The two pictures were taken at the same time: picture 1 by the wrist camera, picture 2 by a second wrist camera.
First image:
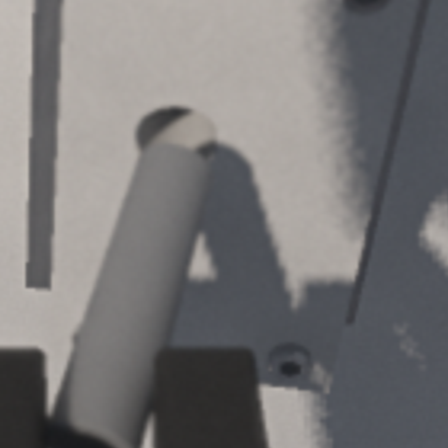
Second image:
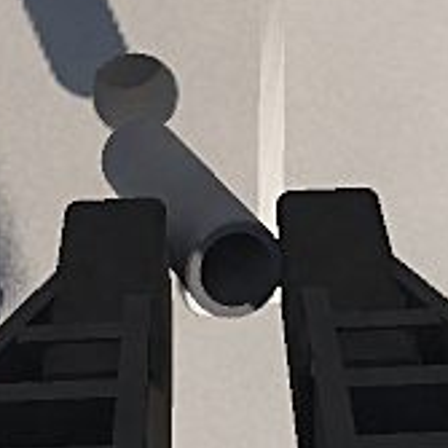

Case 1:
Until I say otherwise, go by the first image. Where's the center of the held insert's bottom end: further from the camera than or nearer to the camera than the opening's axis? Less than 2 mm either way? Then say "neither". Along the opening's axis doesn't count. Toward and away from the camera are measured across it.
Nearer
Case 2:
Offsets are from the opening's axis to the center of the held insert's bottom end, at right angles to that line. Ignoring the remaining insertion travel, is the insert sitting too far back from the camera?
No.
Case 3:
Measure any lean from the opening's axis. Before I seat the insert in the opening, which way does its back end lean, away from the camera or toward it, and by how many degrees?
Away from the camera, by 7 degrees.
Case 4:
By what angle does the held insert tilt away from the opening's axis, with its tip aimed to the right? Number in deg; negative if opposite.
10
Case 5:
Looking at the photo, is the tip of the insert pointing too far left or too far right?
It's pointing too far right.
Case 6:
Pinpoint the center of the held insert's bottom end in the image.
(175, 171)
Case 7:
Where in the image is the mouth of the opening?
(176, 139)
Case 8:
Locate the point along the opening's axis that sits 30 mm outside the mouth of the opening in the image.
(160, 371)
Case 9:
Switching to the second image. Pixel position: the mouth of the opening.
(134, 94)
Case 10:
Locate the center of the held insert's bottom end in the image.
(140, 158)
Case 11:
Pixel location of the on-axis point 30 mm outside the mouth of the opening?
(159, 228)
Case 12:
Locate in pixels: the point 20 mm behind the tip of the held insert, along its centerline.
(198, 225)
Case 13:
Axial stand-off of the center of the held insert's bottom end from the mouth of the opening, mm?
8.6 mm
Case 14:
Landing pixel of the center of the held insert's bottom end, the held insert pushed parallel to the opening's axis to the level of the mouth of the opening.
(134, 123)
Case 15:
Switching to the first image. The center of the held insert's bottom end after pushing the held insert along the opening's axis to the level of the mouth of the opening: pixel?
(179, 116)
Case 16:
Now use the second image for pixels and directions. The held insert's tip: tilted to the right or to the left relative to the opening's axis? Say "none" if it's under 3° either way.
Left
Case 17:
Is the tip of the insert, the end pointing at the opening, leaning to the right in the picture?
No
